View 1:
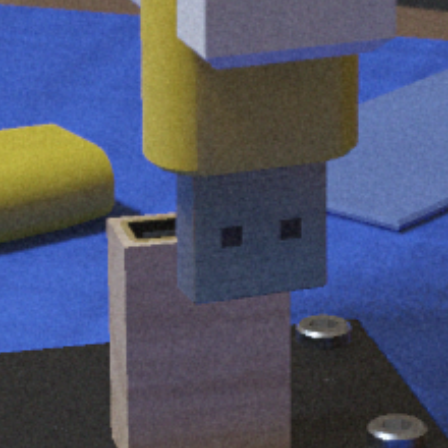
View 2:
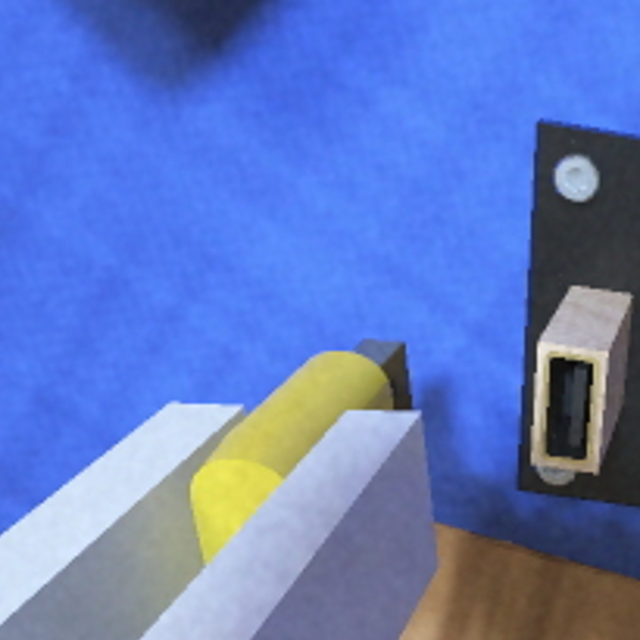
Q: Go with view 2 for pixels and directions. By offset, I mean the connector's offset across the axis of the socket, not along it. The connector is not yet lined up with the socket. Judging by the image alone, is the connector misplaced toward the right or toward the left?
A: Toward the left
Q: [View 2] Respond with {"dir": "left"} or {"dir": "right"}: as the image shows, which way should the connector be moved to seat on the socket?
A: {"dir": "right"}
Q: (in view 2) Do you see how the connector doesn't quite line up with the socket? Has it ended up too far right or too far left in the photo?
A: It's ended up too far left.
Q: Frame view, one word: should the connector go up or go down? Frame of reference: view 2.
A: down
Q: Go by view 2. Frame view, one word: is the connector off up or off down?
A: up
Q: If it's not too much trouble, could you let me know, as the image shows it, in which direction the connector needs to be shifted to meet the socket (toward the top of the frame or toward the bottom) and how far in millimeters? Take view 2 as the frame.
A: Toward the bottom of the frame, 3.0 mm
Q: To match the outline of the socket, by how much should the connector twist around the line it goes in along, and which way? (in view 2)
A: Clockwise, 6.6°.
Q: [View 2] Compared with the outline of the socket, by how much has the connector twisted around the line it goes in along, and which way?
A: Anticlockwise, 6.6°.
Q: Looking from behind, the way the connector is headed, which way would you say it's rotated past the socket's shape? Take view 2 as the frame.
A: Counterclockwise.
